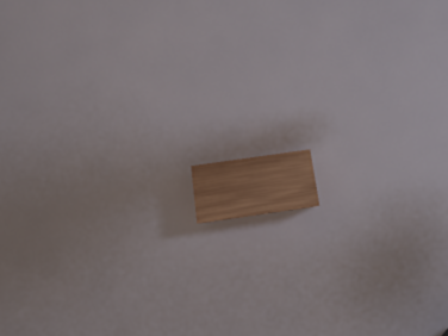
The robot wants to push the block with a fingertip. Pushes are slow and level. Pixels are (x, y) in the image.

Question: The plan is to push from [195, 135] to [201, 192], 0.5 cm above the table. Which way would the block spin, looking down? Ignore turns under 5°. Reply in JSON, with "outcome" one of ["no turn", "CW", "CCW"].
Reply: {"outcome": "CCW"}
